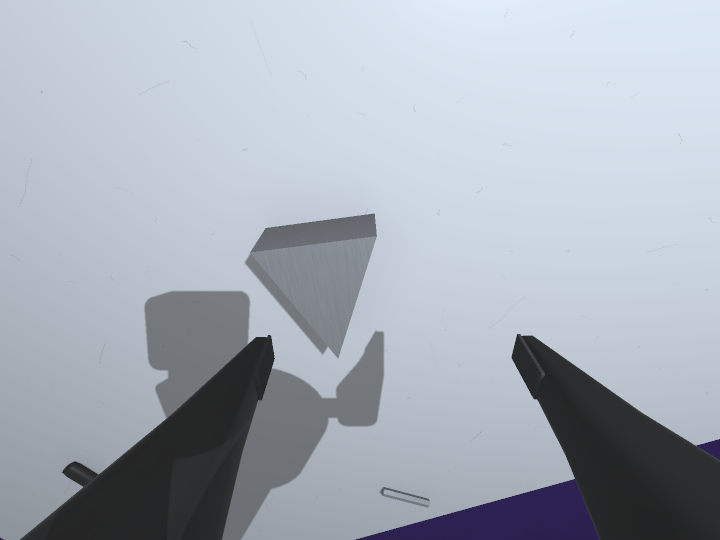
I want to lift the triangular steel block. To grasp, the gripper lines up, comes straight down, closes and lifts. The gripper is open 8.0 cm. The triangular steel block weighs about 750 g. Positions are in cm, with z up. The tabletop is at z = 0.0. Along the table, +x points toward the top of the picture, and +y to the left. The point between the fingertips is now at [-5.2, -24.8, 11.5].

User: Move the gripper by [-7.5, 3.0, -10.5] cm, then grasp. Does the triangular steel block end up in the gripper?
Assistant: No.

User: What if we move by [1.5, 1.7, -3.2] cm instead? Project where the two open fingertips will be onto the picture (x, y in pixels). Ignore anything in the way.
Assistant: [243, 263] and [447, 261]

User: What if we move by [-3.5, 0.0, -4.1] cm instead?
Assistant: [299, 348] and [466, 347]
